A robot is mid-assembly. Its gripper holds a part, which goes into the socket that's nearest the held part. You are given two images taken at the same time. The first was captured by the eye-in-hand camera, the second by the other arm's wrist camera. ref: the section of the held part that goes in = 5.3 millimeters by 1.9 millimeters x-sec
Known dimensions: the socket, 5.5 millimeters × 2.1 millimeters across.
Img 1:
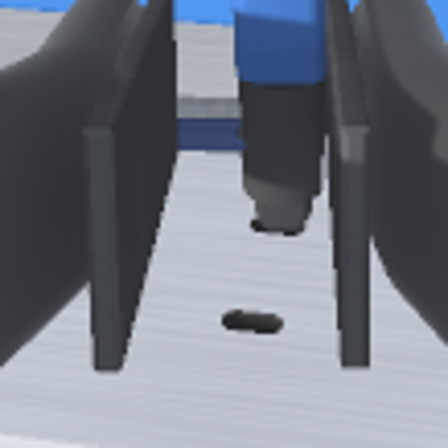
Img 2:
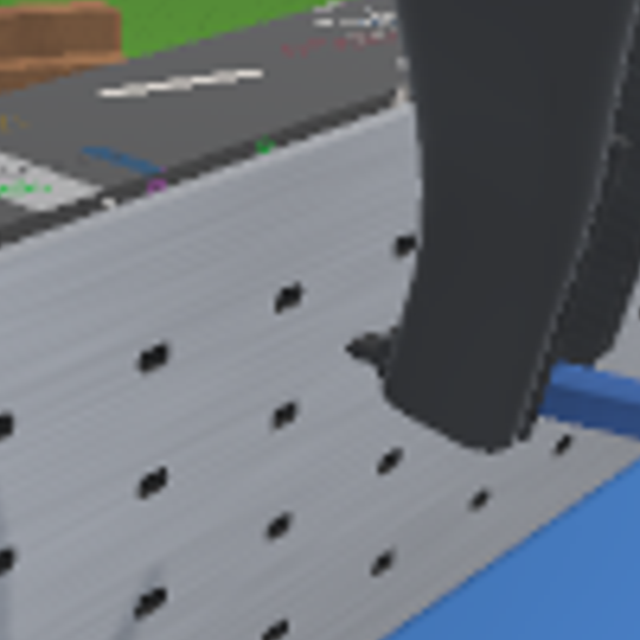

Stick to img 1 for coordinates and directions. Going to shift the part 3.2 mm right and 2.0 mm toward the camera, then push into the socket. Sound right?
Not yet. That move goes the wrong way. Roll the part 5.7° clockwise, as seen from its rear end. Move the part 3.2 mm left and 2.0 mm toward the camera. Then guide it straight in.

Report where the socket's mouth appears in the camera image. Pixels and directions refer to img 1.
(252, 322)

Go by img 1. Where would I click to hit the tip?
(283, 225)

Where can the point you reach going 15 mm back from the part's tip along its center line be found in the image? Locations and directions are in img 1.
(281, 94)

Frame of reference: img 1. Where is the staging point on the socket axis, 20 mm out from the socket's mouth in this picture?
(246, 158)

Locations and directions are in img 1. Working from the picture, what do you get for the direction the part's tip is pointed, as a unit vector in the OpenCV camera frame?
[0.00, 0.88, 0.48]

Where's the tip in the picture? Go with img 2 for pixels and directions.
(354, 344)

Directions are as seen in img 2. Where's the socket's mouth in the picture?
(288, 298)

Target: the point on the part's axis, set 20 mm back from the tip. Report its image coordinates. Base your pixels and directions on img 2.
(514, 381)

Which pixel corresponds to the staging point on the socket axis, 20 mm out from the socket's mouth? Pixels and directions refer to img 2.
(443, 332)

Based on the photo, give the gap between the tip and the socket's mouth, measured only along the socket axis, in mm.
10.3 mm

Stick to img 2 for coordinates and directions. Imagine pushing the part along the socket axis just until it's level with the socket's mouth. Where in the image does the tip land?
(275, 326)

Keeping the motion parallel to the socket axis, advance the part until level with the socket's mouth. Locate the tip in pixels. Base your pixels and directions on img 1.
(284, 305)

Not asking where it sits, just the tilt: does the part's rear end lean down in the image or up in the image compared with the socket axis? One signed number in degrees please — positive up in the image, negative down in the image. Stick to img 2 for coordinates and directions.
0.0

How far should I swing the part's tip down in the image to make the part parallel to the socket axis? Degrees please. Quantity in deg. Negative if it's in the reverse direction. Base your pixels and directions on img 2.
0.0
